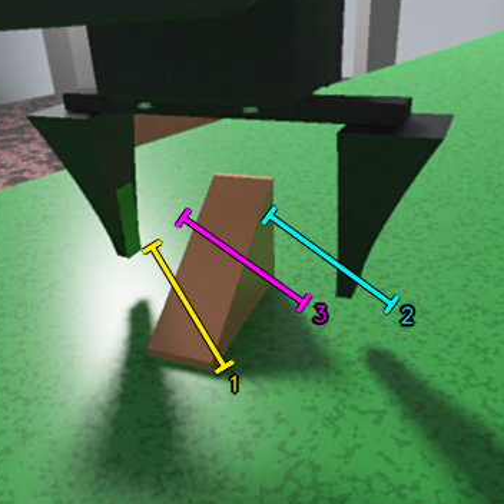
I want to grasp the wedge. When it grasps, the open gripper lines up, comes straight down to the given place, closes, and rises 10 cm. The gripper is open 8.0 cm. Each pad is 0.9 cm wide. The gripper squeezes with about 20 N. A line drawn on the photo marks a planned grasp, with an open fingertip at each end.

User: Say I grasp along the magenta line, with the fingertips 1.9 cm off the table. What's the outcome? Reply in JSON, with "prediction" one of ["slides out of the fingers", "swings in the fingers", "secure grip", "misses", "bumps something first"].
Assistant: {"prediction": "secure grip"}
